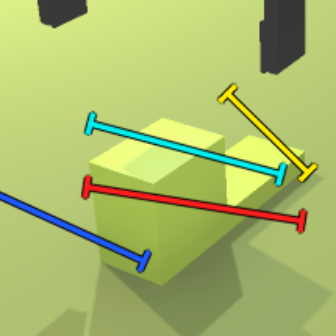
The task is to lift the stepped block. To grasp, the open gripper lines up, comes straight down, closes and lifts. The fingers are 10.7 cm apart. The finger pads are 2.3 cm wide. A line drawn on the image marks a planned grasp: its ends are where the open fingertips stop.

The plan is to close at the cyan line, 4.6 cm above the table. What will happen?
It's held firmly, and lifts cleanly.
